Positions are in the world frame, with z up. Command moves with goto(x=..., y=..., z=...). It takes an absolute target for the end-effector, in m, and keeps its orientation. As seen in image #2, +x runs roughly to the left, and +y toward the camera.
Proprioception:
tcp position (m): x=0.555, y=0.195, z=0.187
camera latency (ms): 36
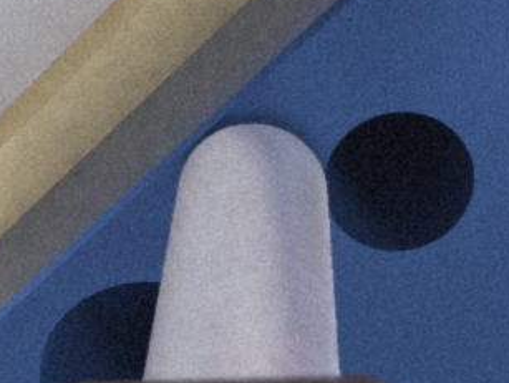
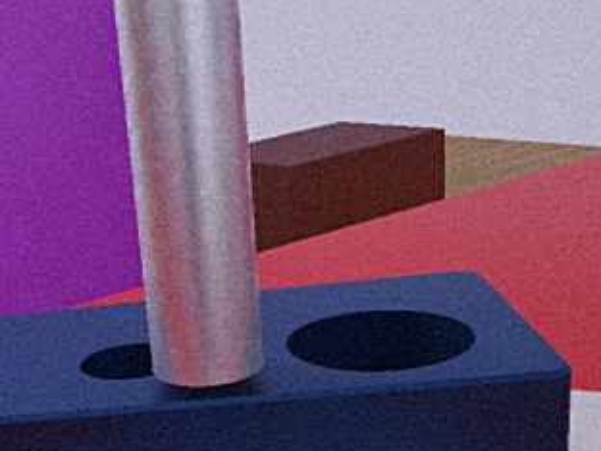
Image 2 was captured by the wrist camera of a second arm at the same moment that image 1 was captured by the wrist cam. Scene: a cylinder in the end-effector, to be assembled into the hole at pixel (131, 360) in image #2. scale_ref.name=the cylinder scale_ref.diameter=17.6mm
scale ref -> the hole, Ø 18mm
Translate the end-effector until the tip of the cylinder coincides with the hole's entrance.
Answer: goto(x=0.568, y=0.183, z=0.185)
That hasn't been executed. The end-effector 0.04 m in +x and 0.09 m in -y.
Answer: goto(x=0.595, y=0.105, z=0.187)
